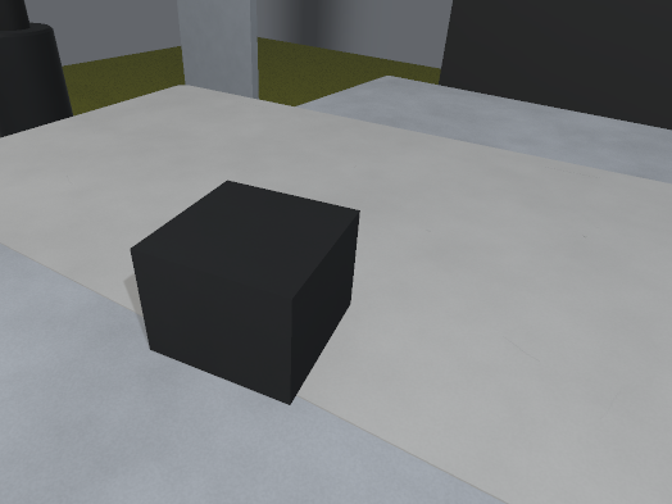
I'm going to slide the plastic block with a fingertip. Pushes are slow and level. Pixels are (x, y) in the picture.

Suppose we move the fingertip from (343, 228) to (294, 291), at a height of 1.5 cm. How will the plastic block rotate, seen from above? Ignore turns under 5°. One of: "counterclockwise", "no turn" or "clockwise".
clockwise
